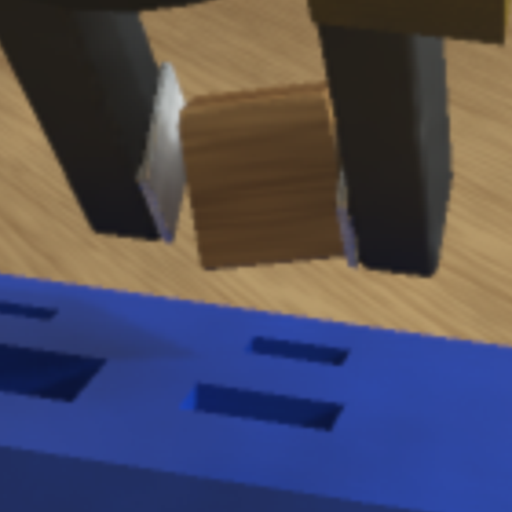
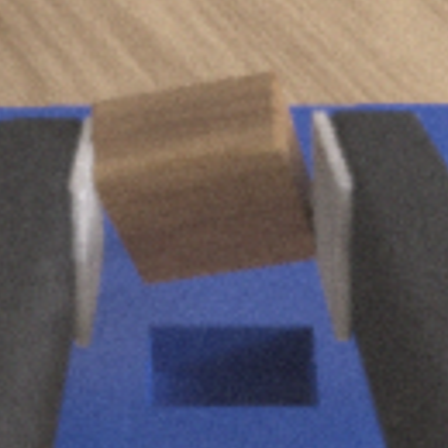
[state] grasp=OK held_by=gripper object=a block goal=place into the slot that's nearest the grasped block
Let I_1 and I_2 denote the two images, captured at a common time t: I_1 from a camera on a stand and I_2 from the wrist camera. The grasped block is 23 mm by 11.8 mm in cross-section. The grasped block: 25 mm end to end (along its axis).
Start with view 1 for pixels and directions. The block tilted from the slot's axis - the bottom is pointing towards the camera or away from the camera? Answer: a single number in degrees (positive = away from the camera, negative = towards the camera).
-2
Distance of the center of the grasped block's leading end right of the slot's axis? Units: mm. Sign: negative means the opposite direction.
+1
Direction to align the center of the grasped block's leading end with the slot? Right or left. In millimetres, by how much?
1 mm left
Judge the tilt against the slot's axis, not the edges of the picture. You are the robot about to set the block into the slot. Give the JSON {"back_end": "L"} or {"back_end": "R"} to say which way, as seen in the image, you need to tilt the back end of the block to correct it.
{"back_end": "R"}
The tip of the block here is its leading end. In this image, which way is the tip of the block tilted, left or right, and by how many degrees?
Right, 13 degrees
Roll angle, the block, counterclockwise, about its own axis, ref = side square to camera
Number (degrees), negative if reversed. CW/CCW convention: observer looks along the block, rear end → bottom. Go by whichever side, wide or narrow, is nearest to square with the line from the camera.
-12
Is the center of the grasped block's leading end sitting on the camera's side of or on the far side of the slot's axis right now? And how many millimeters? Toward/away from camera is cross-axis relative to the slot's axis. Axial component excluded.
6 mm to the far side
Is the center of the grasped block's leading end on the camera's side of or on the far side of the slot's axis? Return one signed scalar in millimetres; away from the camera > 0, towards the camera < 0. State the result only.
+6
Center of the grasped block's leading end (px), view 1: (281, 254)
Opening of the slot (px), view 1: (262, 406)
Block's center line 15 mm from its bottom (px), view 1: (267, 160)
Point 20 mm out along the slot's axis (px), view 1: (273, 282)
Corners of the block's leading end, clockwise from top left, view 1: (220, 252), (355, 239), (345, 257), (206, 270)
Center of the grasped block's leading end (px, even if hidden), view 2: (230, 236)
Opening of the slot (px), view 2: (231, 365)
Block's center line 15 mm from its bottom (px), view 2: (202, 171)
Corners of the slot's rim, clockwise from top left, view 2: (148, 325), (313, 325), (319, 406), (146, 406)
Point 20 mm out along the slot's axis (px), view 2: (233, 289)
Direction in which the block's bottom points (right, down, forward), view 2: [0.26, 0.64, 0.72]
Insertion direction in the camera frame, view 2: [0.02, 0.67, 0.74]
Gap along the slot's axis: 23 mm
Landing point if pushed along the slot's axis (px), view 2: (229, 323)
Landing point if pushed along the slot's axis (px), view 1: (269, 392)
